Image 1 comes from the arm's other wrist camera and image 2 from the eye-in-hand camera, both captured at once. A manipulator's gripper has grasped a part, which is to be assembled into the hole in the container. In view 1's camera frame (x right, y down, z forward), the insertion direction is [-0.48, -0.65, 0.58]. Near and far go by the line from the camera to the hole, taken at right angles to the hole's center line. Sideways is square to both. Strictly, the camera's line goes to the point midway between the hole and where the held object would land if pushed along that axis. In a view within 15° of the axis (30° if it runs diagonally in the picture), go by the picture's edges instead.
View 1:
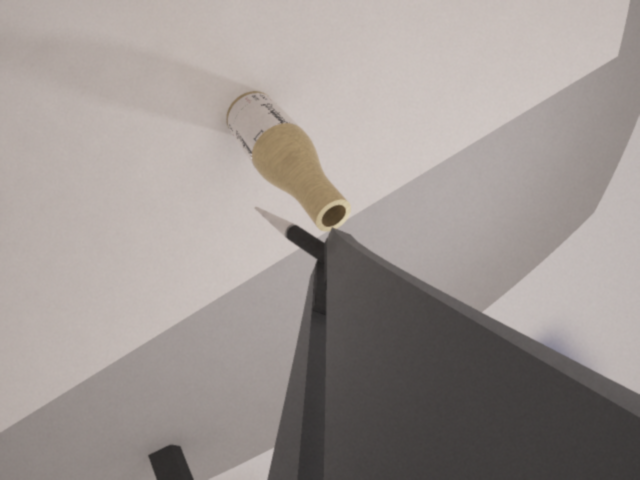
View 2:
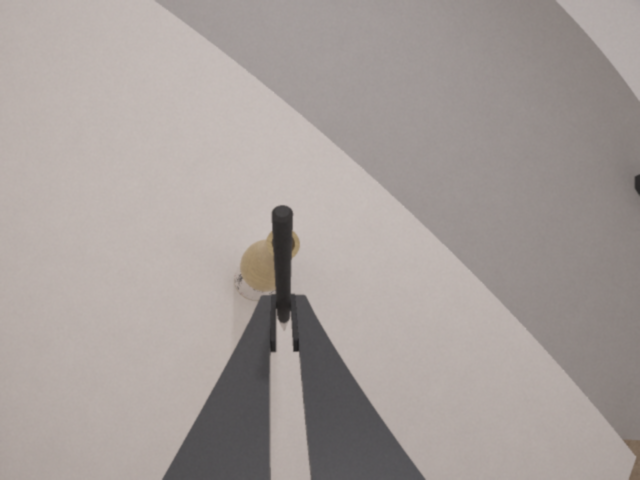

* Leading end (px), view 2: [284, 329]
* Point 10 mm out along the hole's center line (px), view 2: [287, 237]
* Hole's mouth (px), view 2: [283, 243]
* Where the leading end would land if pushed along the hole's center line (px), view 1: [249, 196]
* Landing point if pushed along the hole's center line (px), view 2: [281, 330]

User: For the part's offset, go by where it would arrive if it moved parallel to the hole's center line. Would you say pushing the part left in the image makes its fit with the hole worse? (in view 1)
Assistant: Yes

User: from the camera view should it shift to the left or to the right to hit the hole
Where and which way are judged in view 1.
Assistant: to the right
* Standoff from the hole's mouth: 6.7 mm
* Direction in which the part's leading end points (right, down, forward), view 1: [-0.75, -0.48, 0.45]

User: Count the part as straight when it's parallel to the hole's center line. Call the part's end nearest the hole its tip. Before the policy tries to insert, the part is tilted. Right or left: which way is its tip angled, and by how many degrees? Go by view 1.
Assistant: Left, 19 degrees

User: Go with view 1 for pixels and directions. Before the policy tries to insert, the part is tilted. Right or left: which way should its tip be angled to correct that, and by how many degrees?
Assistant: Right, 19 degrees
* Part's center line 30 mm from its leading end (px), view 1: [320, 250]
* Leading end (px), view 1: [255, 207]
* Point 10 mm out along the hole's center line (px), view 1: [345, 230]
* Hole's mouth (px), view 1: [333, 216]

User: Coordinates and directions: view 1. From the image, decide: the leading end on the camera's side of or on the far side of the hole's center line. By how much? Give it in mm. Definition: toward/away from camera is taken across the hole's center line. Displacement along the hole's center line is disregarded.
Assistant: Camera's side, 38.8 mm

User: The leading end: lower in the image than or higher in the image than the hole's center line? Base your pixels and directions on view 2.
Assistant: Lower

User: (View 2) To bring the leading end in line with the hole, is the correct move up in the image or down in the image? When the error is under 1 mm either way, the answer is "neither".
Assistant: Up

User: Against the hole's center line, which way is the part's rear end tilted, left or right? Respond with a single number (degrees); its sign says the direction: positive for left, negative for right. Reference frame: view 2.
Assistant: +13
